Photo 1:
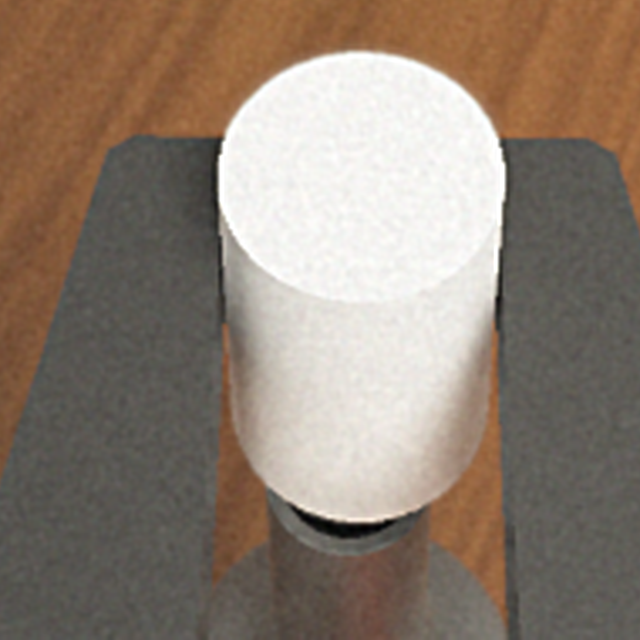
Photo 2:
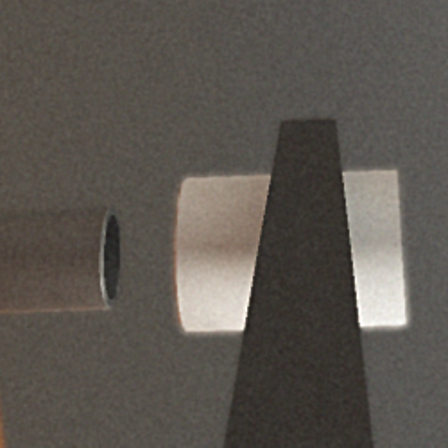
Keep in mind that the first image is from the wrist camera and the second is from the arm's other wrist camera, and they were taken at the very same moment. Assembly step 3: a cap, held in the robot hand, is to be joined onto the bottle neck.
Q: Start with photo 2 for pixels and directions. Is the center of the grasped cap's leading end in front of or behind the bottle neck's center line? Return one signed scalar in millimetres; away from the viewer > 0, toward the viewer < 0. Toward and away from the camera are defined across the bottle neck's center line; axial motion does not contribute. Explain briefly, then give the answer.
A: Photo 2: leading end at (184,253), bottle neck at (112,256)
Photo 1: leading end at (359,398), bottle neck at (348,471)
Let g be the gap along the axis, d the offset away from photo 2's camera, and s the offset downward in photo 2
s ≈ -0.1 mm
In photo 2 it looks 7.7 mm out along the axis: 0.98 g + 0.2 d = 7.7
In photo 1 it looks 0.7 mm across the axis (right is positive): 0.85 d + 0.52 s = 0.7
Solving: g = 7.7 mm, d = 0.9 mm
So: 0.9
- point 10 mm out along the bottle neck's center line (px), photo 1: (349,385)
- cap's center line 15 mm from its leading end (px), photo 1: (360,257)
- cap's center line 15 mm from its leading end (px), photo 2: (324,248)
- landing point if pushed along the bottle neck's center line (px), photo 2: (113,256)
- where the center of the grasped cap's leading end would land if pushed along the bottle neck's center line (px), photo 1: (359,463)
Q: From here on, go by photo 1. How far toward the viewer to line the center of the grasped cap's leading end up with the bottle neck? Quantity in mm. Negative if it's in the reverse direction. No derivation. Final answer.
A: 0.5
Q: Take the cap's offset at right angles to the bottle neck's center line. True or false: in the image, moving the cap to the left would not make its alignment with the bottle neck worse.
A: True
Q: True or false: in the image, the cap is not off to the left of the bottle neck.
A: True
